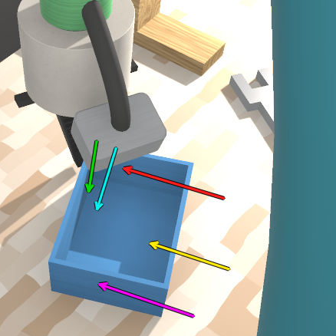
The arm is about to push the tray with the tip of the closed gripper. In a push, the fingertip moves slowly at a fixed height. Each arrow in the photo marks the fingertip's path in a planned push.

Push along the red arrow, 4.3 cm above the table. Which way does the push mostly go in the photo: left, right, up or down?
left

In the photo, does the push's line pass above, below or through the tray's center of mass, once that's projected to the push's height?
Above it

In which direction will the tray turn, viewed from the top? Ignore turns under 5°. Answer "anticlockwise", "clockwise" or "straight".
anticlockwise
